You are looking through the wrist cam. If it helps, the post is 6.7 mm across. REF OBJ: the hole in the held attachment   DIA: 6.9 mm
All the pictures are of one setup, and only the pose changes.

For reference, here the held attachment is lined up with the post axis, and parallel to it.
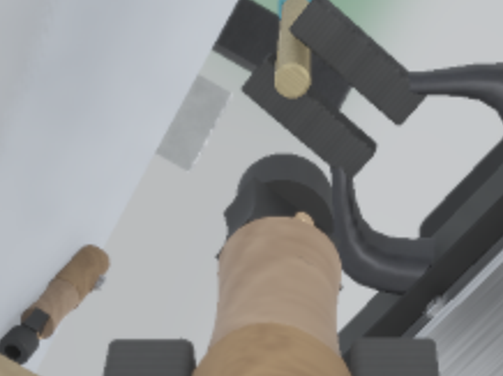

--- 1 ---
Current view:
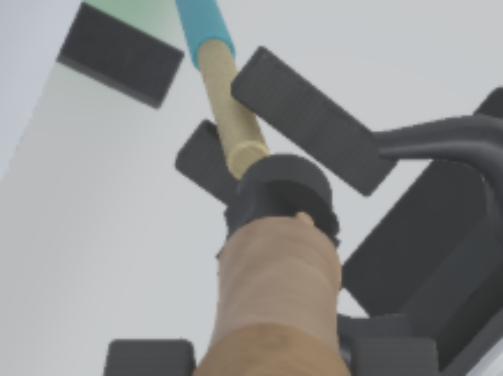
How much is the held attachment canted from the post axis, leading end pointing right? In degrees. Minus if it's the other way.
10
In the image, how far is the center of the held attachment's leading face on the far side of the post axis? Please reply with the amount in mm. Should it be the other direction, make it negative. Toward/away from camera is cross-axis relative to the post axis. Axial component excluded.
1
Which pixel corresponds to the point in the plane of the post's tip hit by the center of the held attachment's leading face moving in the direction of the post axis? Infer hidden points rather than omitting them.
(271, 162)
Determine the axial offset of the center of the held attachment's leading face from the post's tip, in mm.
13 mm

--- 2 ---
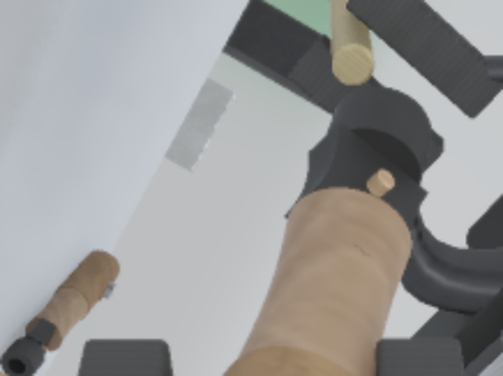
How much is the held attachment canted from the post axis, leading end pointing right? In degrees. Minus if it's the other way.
15
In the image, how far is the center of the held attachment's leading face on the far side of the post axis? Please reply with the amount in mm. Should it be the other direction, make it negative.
1
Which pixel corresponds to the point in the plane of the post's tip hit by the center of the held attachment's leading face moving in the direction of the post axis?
(372, 67)
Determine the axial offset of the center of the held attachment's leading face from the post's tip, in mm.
27 mm

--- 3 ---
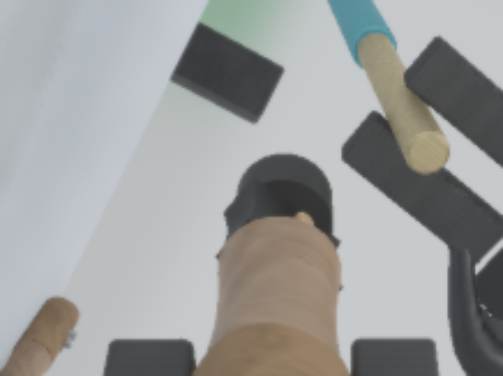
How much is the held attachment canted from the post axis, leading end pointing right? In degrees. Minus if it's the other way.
5
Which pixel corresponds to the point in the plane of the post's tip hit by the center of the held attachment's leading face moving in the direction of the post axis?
(282, 184)
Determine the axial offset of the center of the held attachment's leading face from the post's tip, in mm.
4 mm

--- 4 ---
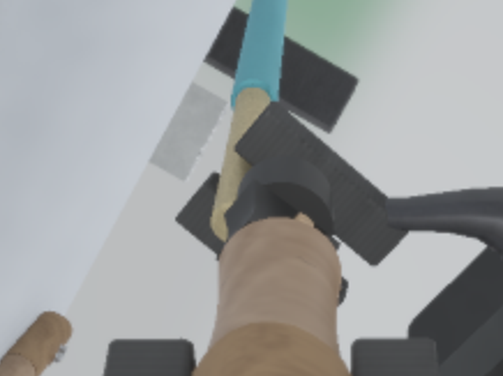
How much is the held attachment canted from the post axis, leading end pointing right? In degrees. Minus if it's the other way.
0
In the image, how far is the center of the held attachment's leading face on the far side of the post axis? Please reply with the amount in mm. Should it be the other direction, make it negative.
-5
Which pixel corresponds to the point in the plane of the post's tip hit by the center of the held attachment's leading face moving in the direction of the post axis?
(284, 199)
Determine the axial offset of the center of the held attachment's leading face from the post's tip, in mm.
0 mm

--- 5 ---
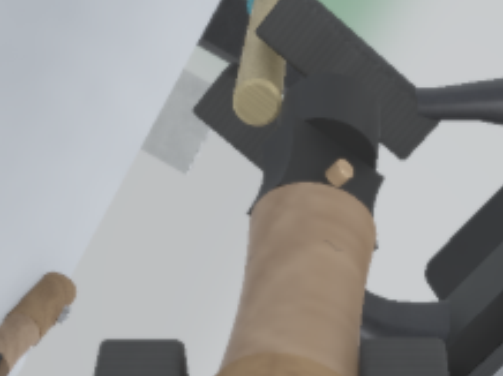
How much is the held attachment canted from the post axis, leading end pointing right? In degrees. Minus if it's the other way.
5
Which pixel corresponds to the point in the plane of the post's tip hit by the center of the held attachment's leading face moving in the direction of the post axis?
(331, 107)
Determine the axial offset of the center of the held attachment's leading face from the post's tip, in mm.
3 mm

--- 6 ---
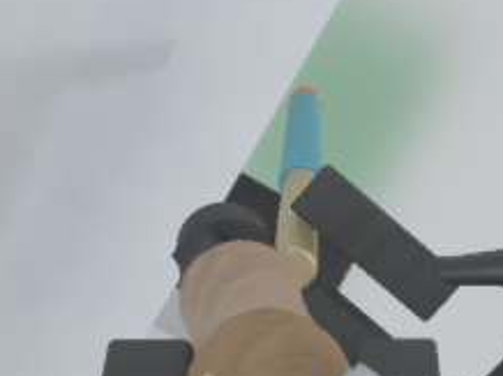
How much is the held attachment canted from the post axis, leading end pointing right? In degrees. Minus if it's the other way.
-10
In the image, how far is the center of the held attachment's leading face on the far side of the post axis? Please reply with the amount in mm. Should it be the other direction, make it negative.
-3
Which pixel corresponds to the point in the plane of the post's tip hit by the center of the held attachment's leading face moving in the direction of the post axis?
(225, 239)
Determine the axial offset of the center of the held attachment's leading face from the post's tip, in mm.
4 mm

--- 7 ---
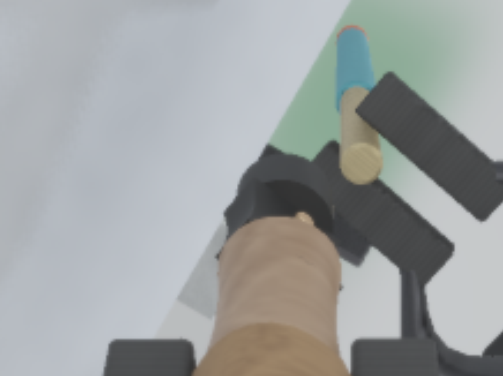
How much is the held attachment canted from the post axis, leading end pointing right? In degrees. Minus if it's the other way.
-1
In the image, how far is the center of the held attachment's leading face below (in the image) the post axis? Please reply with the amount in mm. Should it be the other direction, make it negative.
0
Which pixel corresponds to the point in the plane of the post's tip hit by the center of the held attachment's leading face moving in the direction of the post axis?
(290, 166)
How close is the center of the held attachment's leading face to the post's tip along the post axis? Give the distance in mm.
Hard to tell when looking along the axis: roughly 8 to 26 mm. A side view would settle it.
